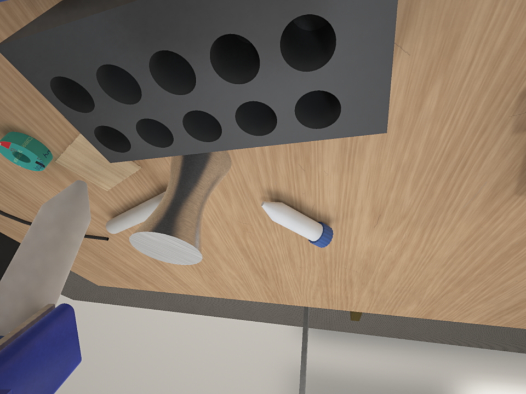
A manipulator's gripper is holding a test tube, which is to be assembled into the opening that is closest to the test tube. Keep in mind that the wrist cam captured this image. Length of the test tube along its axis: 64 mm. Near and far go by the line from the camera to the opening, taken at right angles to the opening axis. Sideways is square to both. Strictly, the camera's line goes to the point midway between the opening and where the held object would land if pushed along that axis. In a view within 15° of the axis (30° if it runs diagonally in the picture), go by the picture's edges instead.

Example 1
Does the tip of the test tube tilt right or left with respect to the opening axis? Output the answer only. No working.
left
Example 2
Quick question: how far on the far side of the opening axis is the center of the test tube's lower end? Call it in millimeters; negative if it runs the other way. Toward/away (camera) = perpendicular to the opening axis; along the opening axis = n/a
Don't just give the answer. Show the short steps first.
Tip at (81, 183), opening at (112, 139)
Gap along the axis ≈ 27.4 mm
Pushed straight in, it lands at (114, 134)
Its miss has a component of 5.0 px towards the camera
Scale that way ≈ 1.32 px/mm
Offset = 5.0 / 1.32 = 3.8 mm
Answer: -3.8
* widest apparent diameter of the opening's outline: 41 px
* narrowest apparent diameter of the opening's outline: 21 px
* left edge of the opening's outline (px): (94, 129)
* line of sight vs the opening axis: 55 deg
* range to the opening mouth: 14.4 cm
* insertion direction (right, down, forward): [0.15, -0.80, 0.58]
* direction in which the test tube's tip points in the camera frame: [0.00, -0.82, 0.57]
